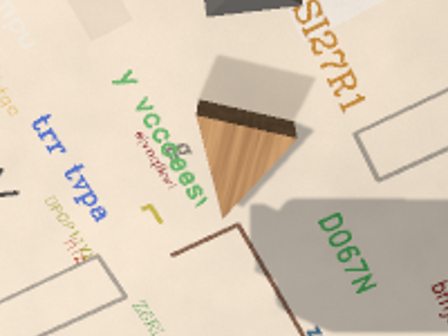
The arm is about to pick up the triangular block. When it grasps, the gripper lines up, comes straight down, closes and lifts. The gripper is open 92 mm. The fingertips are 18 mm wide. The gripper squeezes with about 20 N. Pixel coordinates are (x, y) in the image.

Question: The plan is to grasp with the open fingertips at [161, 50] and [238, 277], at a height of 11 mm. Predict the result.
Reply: It's held firmly, and lifts cleanly.
